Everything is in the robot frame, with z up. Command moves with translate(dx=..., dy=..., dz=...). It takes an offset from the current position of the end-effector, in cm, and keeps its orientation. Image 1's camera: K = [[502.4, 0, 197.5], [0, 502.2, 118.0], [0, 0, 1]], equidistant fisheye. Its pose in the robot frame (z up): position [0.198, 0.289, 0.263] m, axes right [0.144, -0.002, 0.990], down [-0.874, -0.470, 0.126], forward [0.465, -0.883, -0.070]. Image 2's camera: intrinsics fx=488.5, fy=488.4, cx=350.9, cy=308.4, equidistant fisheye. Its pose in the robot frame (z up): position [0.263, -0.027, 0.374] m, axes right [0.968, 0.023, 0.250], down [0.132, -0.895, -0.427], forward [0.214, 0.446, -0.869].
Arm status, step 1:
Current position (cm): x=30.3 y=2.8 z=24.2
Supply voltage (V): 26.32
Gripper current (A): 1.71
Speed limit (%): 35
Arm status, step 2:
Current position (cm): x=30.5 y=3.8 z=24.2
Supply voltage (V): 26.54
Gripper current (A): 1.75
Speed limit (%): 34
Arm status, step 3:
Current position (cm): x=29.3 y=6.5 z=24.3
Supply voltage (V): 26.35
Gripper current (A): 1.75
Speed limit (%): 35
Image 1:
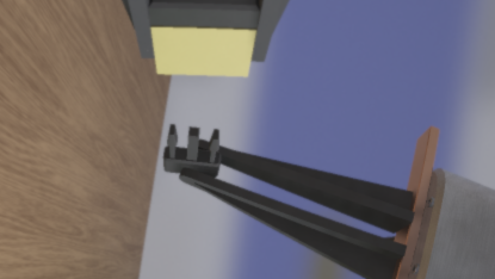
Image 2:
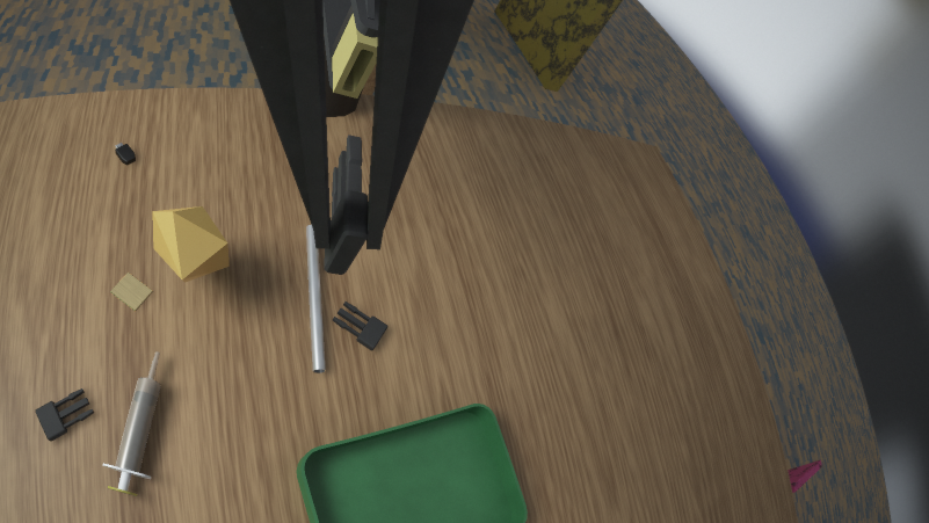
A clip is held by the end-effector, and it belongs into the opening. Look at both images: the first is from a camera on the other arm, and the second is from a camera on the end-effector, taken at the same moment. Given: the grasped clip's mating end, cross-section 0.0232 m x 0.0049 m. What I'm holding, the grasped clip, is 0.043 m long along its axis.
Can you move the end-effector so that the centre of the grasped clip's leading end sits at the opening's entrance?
translate(dx=0.2, dy=5.0, dz=0.3)
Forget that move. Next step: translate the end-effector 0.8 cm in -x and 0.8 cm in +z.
translate(dx=-0.8, dy=0.0, dz=0.8)
